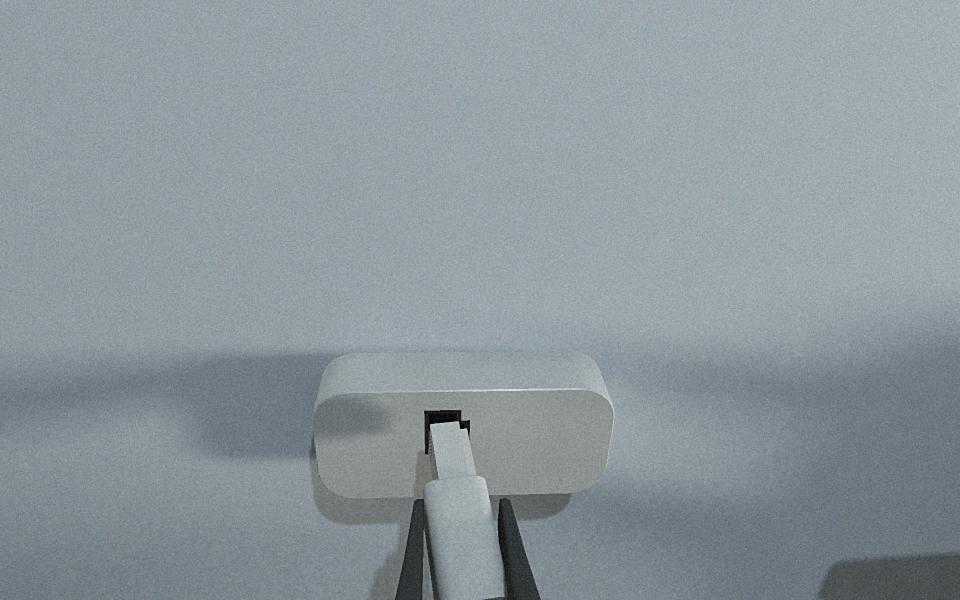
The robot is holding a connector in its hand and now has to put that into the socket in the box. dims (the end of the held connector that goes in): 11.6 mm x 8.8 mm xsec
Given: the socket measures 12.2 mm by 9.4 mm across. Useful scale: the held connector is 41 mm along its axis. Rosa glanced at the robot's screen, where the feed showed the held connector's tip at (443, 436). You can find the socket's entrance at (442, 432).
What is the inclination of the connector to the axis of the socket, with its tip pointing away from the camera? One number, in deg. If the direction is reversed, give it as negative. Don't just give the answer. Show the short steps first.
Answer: If it were straight, the connector would be seen about 41° from end-on
It's seen about 57° from end-on
Its rear end leans 57 - 41 = 16° away from the camera, so its tip points towards the camera
Answer: -16
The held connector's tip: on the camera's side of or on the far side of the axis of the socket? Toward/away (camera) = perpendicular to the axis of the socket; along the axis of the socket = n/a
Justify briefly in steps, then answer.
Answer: Tip at (443, 436), socket at (442, 432)
Gap along the axis ≈ 8.8 mm
Pushed straight in, it lands at (442, 412)
Its miss has a component of 19.9 px towards the camera
Scale that way ≈ 3.13 px/mm
Offset = 19.9 / 3.13 = 6.4 mm
Answer: Camera's side
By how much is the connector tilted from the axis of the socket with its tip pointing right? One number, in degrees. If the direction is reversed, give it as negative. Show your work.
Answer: Tip at (443, 436)
30 mm back along its center line: (464, 559)
If it were straight, that would be at (444, 538)
The difference has a component of 19.7 px right
At about 4.98 px/mm, that's 19.7 / 4.98 = 4.0 mm
Its rear end leans asin(4.0 / 30) = 8° that way, so its tip points left
Answer: -8
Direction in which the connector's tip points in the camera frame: [-0.19, -0.70, 0.69]
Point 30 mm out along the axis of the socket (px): (444, 525)
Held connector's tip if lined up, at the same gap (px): (443, 456)
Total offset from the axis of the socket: 6.3 mm
